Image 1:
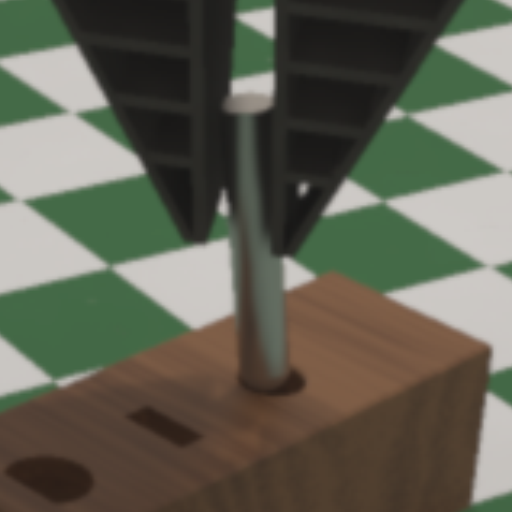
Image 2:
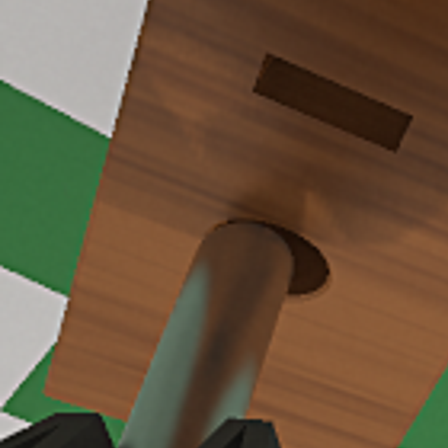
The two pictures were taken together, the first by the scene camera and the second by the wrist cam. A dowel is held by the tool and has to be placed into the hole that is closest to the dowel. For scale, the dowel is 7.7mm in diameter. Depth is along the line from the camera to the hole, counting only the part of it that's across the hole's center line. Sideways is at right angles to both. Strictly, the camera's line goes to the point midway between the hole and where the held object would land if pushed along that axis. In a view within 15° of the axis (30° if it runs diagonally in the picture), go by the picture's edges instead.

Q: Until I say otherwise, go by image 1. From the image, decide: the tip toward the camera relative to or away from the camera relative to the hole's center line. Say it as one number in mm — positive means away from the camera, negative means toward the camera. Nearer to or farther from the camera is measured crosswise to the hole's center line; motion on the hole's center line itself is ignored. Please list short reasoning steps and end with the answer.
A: Image 1: tip at [265, 387], hole at [271, 377]
Image 2: tip at [254, 235], hole at [267, 261]
Let g be the gap along the axis, d the offset away from image 1's camera, and s the offset to the right in image 1
s ≈ -0.7 mm
In image 1 it looks -1.5 mm out along the axis: 0.88 g + 0.48 d = -1.5
In image 2 it looks -1.9 mm across the axis (right is positive): 0.68 d - 0.74 s = -1.9
Solving: g = 0.2 mm, d = -3.6 mm
=> -3.6
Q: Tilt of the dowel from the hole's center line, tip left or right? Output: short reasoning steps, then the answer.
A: Tip at [265, 387]
30 mm back along its center line: [253, 201]
If it were straight, that would be at [282, 202]
The difference has a component of 29.9 px left
At about 7.05 px/mm, that's 29.9 / 7.05 = 4.2 mm
Its tail end leans asin(4.2 / 30) = 8° that way, so its tip points right
=> Right
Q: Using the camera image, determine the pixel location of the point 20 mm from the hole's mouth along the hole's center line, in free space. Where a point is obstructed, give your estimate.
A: [283, 256]
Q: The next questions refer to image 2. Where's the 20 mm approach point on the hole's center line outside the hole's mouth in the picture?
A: [172, 439]
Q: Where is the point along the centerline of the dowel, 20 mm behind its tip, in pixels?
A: [190, 412]
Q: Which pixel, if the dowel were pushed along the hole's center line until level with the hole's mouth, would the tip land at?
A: [255, 233]
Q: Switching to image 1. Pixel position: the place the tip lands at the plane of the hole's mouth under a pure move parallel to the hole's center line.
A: [265, 388]
